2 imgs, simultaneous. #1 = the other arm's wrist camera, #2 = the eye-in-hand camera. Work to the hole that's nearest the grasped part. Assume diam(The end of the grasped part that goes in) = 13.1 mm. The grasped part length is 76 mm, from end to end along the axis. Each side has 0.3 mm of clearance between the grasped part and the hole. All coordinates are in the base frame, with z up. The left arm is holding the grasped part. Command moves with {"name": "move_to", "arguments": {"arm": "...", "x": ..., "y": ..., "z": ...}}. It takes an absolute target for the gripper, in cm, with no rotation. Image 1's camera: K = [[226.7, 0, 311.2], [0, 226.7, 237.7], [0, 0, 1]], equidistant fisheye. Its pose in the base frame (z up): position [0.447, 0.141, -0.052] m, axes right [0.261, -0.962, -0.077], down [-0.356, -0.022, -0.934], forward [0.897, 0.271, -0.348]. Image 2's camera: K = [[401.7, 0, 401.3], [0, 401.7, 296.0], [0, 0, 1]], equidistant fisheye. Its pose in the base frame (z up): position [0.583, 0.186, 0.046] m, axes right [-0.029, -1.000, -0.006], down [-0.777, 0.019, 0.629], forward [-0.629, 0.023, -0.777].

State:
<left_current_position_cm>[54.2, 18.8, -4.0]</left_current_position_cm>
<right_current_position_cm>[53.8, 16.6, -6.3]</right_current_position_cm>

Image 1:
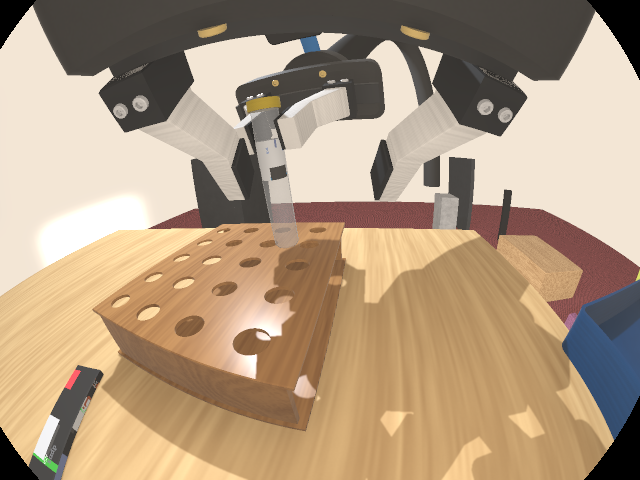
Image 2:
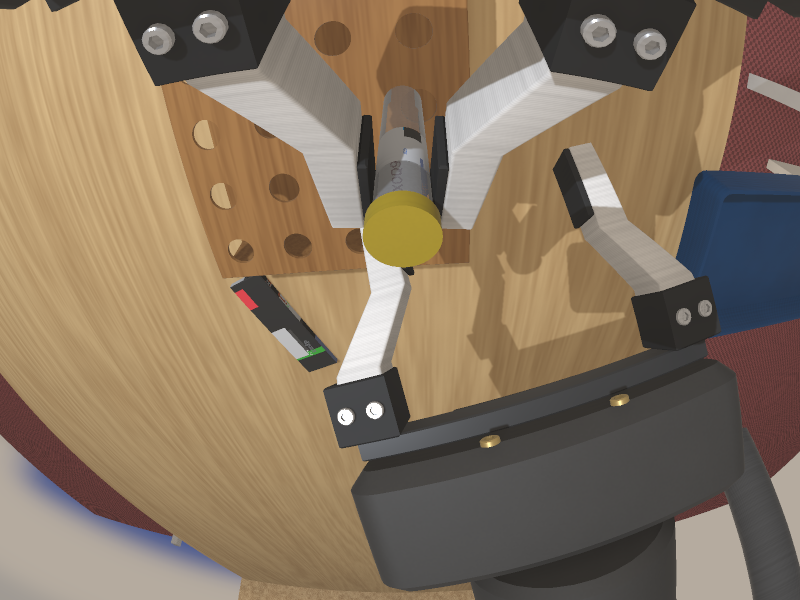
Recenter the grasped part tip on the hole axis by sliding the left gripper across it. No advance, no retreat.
{"name": "move_to", "arguments": {"arm": "left", "x": 53.8, "y": 18.2, "z": -4.0}}
